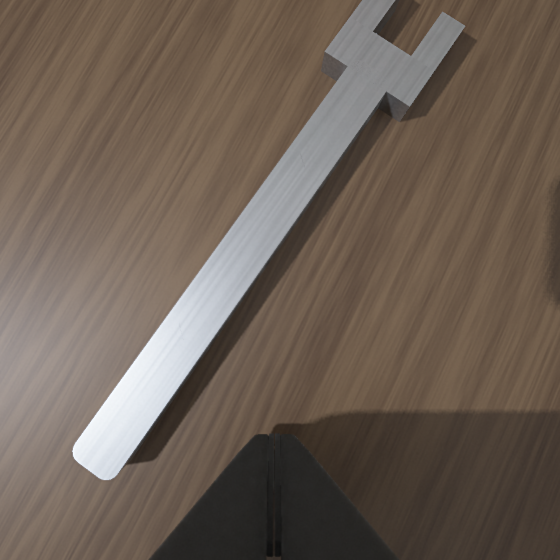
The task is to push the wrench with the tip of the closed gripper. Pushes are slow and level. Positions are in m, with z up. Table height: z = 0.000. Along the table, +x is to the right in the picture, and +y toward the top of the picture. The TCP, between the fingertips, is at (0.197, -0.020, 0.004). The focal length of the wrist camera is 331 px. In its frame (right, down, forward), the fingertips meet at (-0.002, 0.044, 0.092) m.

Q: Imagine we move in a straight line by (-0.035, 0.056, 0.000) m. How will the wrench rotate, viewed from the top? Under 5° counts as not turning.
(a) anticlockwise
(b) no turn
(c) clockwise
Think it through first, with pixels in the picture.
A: The push goes from (274, 439) to (155, 238).
In the picture, it goes mostly up.
The center of mass is at (283, 199).
The push's line passes left of the center of mass.
Pushing up, left of the center of mass, turns it clockwise.
Answer: c
